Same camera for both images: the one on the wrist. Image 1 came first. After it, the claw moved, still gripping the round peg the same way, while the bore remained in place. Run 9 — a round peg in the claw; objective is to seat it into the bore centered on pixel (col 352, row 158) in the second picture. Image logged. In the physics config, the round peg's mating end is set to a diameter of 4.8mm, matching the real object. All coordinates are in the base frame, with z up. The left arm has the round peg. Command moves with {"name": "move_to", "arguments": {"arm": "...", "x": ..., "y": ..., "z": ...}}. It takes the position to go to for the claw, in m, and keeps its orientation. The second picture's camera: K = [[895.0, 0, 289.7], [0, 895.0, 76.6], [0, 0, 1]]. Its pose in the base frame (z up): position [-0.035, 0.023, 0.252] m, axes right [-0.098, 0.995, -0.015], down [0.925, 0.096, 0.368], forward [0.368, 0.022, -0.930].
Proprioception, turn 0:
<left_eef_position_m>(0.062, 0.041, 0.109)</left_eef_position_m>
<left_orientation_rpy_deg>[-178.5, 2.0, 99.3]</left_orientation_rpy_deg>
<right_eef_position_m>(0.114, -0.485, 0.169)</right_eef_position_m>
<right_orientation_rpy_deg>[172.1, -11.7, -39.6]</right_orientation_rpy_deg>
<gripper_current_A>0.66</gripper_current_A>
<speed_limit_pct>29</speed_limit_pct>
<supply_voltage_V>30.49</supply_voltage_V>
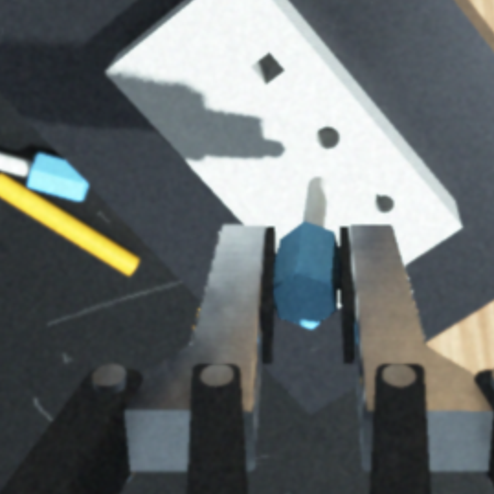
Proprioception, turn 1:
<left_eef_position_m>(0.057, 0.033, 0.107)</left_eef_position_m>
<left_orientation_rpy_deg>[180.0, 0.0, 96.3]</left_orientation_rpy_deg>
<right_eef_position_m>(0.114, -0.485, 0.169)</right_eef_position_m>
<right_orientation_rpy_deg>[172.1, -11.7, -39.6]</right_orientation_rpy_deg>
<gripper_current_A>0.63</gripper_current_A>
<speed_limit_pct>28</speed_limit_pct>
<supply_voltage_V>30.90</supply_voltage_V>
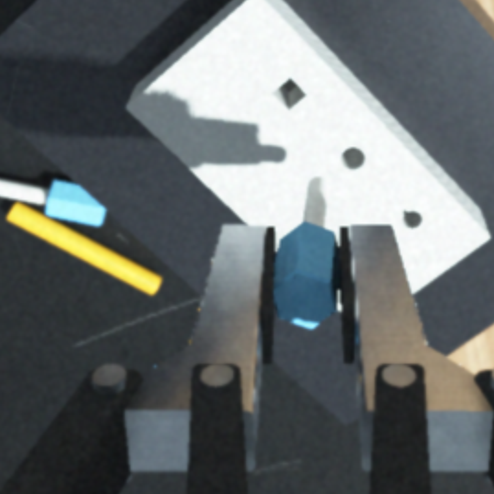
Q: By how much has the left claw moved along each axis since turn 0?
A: (-0.005, -0.008, -0.002)

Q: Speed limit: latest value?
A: 28%

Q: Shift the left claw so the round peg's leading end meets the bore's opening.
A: {"name": "move_to", "arguments": {"arm": "left", "x": 0.056, "y": 0.041, "z": 0.095}}
